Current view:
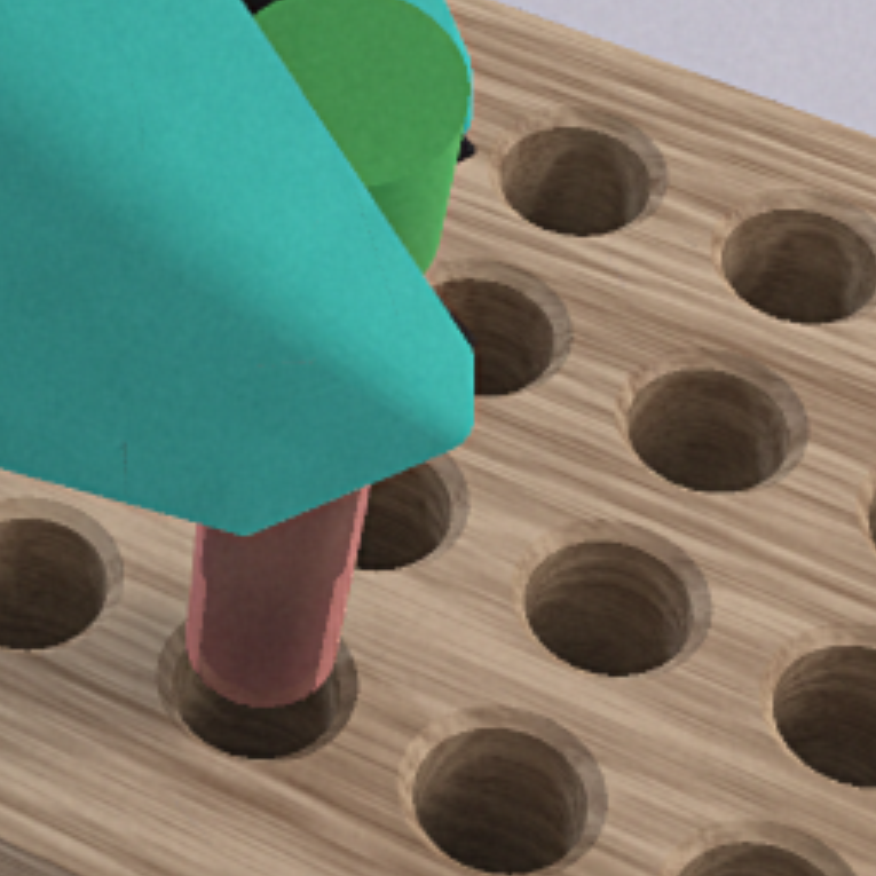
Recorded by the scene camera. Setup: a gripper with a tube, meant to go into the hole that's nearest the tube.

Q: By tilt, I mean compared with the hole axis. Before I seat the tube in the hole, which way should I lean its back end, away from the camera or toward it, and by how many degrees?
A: Away from the camera, by 8 degrees.
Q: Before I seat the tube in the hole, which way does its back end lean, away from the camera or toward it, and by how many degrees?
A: Toward the camera, by 8 degrees.
